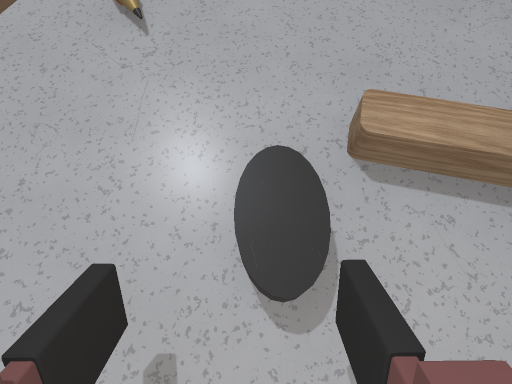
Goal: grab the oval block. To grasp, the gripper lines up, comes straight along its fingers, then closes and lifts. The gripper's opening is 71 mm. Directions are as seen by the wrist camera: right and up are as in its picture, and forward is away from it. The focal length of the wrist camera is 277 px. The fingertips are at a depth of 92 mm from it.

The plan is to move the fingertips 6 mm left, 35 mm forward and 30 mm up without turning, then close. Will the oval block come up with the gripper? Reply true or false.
false
